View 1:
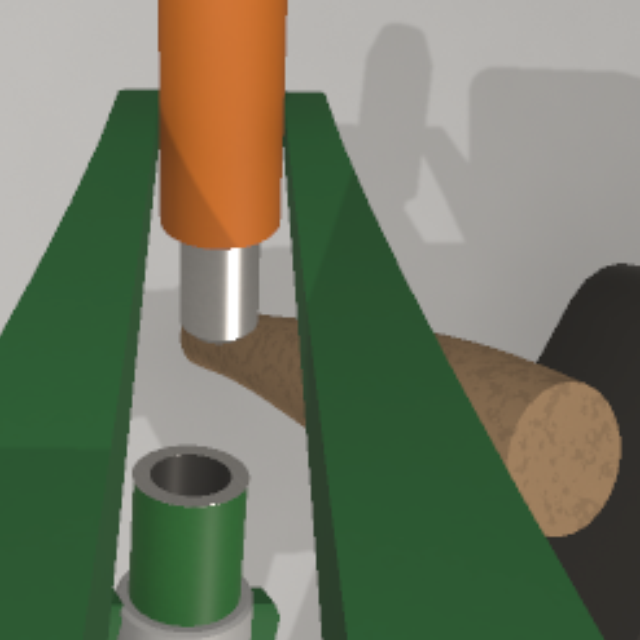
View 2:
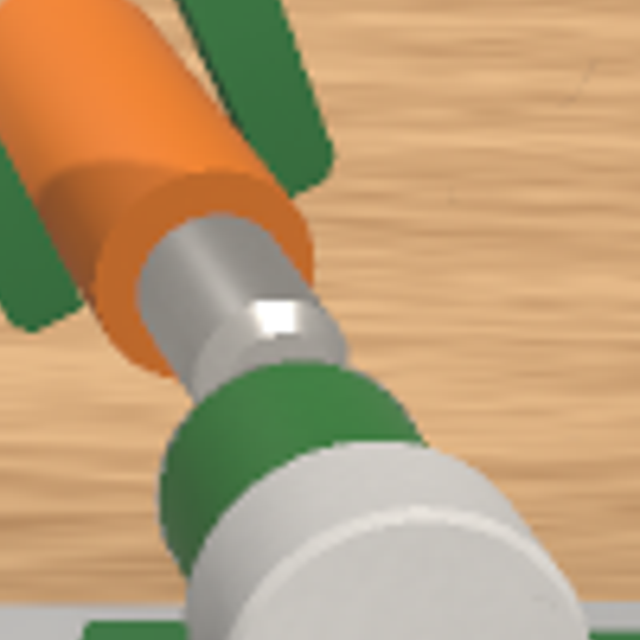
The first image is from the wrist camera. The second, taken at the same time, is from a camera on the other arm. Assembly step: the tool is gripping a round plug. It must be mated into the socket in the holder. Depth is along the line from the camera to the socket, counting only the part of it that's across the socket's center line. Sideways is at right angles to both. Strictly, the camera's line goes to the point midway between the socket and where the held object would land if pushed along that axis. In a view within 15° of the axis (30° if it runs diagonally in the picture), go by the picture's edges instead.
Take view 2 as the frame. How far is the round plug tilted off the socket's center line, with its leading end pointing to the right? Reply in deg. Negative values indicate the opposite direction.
+2
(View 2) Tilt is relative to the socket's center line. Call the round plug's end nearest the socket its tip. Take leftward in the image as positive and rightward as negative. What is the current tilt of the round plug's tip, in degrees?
-2°
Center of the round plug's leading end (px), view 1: (218, 328)
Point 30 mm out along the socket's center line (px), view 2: (187, 306)
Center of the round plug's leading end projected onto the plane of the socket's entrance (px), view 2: (350, 499)
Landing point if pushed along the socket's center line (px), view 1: (210, 468)
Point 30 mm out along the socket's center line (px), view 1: (204, 226)
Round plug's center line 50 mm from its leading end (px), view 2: (51, 53)
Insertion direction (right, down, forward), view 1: [-0.06, 0.98, 0.21]
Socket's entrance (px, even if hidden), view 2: (293, 490)
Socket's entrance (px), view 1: (190, 475)
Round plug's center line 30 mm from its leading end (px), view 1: (221, 84)
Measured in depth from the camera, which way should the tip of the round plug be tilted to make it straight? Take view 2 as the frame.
Toward the camera
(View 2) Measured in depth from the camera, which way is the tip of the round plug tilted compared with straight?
Away from the camera
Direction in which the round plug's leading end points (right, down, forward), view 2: [0.33, 0.48, -0.81]
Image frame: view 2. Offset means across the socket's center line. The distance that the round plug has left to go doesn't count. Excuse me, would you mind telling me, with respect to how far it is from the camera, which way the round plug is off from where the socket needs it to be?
Too far from the camera
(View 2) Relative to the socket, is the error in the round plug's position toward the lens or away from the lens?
Away from the lens
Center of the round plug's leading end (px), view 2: (279, 384)
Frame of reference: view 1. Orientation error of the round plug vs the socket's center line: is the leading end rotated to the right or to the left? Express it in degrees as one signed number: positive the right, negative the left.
+2
